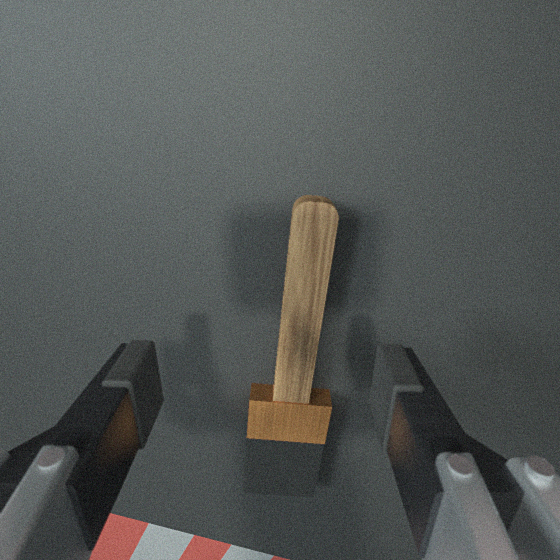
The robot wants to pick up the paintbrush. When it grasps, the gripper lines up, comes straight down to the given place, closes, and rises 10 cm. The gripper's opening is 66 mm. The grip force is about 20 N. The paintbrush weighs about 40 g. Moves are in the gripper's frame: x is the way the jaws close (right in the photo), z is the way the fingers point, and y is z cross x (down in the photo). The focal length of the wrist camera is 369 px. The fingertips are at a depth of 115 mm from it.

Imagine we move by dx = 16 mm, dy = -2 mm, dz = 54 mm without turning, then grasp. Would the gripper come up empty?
No.
